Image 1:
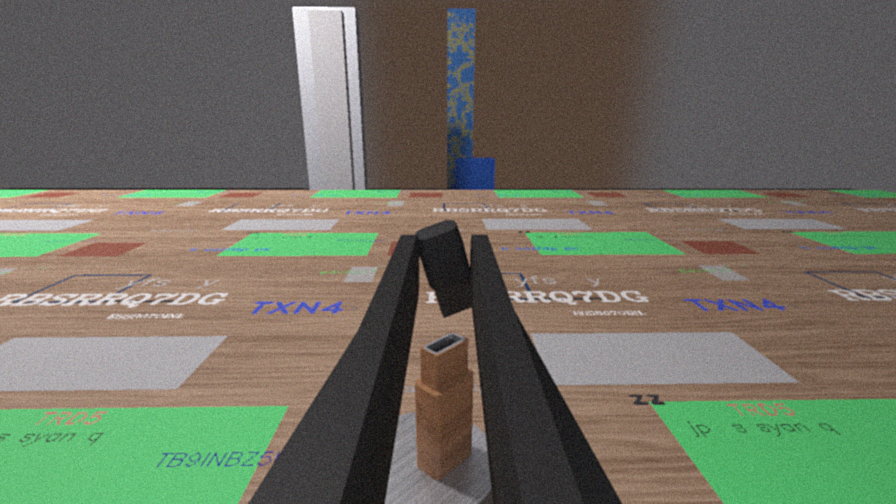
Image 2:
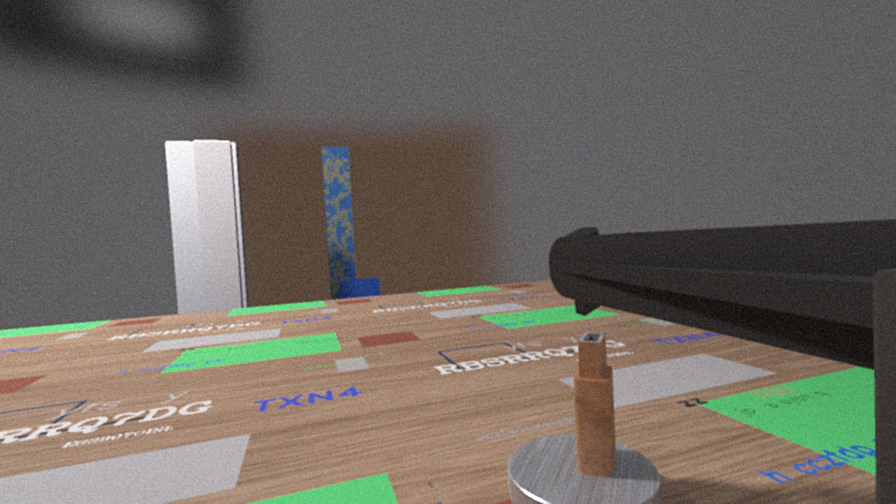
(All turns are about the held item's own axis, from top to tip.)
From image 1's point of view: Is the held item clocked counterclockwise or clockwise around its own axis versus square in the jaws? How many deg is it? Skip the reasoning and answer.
17° counterclockwise

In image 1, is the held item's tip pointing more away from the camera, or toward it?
Away
